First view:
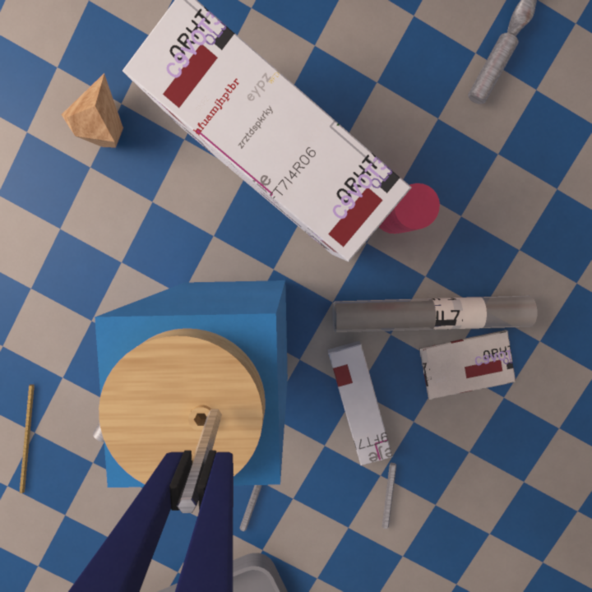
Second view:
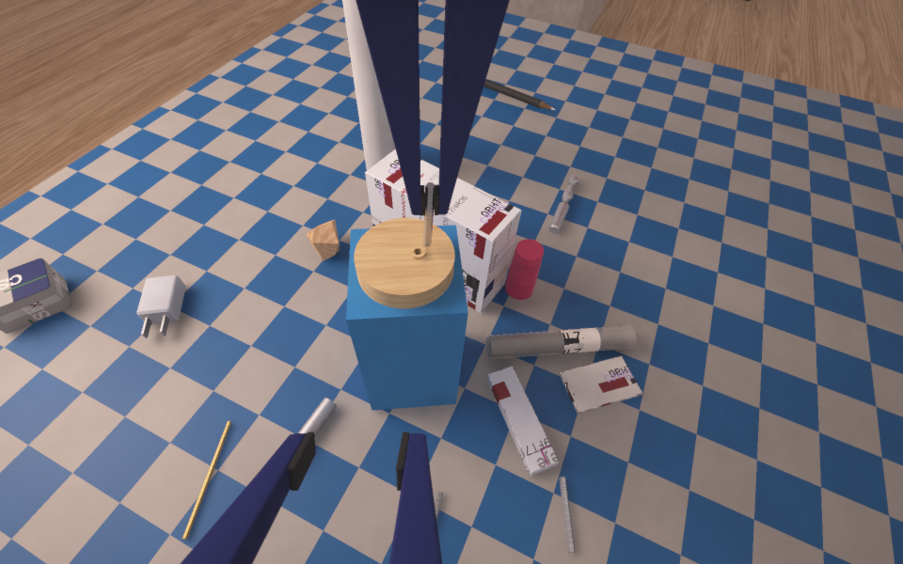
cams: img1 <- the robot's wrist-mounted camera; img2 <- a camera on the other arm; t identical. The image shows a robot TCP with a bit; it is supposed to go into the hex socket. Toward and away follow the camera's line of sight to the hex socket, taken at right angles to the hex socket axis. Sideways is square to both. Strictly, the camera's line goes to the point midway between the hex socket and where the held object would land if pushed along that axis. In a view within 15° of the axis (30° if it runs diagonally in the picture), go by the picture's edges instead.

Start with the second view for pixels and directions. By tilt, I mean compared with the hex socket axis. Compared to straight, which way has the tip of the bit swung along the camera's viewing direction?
Away from the camera
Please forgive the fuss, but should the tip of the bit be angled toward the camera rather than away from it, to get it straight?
Yes
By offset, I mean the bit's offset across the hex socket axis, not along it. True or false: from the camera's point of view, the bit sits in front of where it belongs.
False
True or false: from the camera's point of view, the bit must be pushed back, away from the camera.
False
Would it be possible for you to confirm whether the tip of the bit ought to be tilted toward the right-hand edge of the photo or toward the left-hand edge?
It ought to be tilted toward the right-hand edge.
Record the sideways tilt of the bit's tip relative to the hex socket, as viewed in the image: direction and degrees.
Left, 2°
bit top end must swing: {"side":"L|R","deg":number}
{"side":"L","deg":2}
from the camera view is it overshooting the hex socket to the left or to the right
to the right
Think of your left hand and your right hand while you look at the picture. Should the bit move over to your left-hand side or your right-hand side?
It should move over to the left-hand side.
